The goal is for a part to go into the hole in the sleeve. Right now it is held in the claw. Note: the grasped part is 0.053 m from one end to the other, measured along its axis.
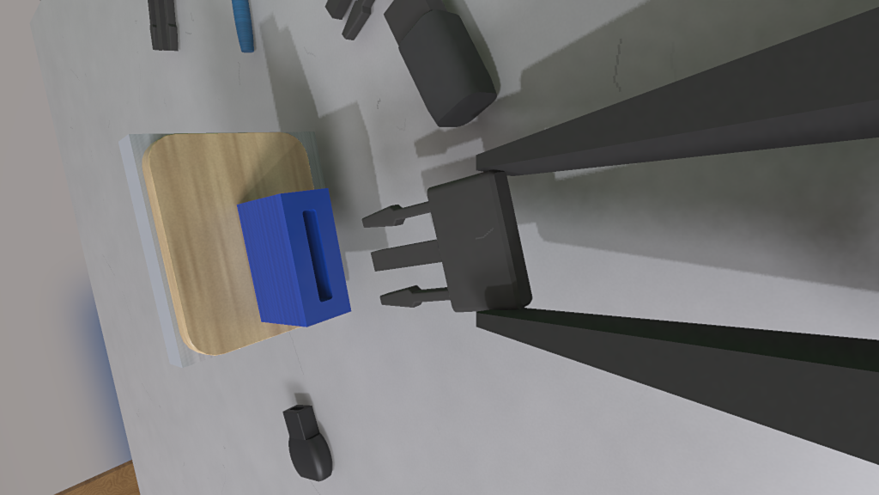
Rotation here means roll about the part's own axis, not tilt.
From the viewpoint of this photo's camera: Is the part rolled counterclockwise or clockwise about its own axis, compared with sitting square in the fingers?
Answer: counterclockwise

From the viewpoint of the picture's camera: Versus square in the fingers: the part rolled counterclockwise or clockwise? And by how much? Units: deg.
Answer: counterclockwise, 11°

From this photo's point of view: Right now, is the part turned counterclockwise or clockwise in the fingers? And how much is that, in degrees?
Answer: counterclockwise, 11°

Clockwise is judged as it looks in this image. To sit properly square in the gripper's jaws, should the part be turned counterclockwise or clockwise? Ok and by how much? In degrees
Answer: clockwise, 11°
